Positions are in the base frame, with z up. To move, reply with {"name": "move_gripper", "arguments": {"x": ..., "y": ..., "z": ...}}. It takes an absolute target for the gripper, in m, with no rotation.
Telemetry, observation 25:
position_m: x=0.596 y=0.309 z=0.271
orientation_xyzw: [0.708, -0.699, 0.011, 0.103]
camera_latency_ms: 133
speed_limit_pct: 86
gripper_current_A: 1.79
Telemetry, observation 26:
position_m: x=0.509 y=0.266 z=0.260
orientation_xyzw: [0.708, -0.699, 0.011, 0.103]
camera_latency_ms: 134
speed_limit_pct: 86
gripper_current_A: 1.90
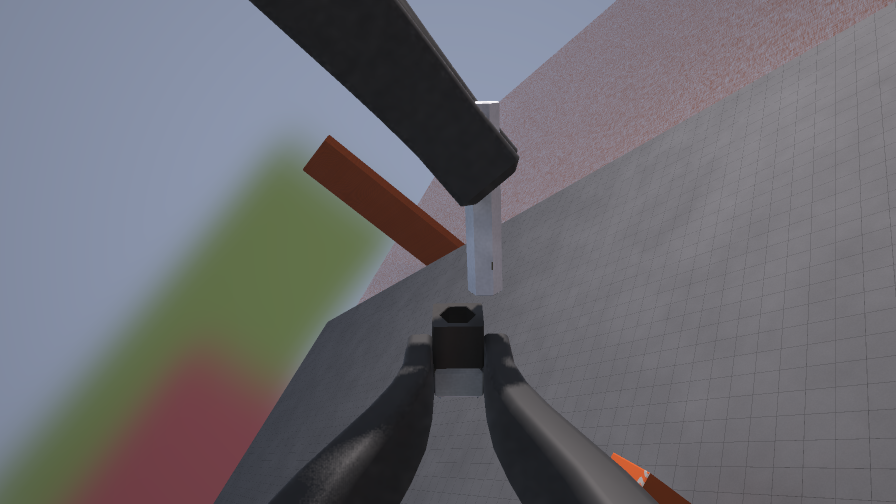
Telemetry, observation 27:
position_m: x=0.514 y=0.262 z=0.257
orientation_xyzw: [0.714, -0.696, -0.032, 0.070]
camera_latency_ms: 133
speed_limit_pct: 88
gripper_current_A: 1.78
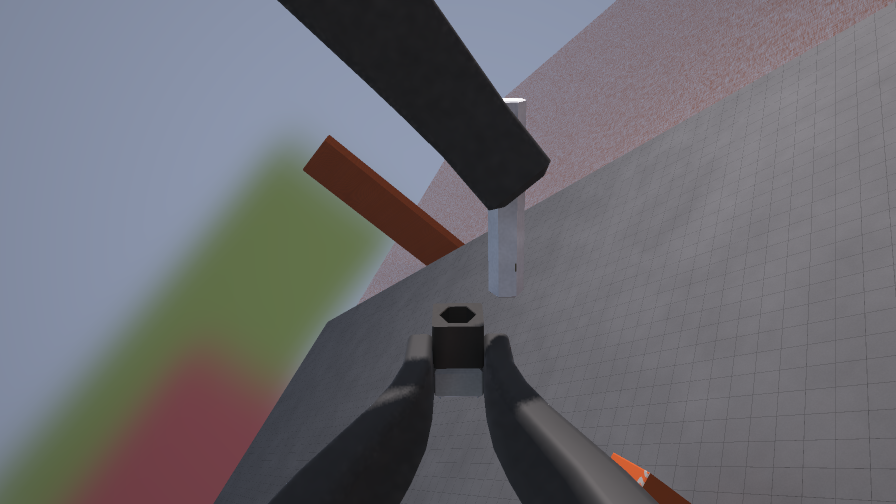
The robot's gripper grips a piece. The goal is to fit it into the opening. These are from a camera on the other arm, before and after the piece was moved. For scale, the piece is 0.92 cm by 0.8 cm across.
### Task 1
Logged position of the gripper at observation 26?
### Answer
x=0.509 y=0.266 z=0.260

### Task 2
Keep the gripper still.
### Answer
{"name": "move_gripper", "arguments": {"x": 0.514, "y": 0.262, "z": 0.257}}
